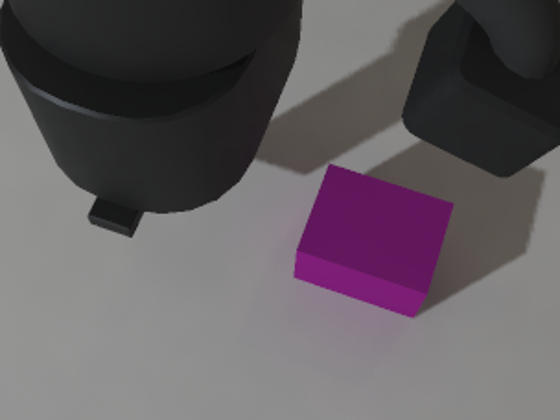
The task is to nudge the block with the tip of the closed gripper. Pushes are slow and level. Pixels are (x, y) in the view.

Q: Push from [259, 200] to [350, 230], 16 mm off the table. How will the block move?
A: It slides along with almost no turn.
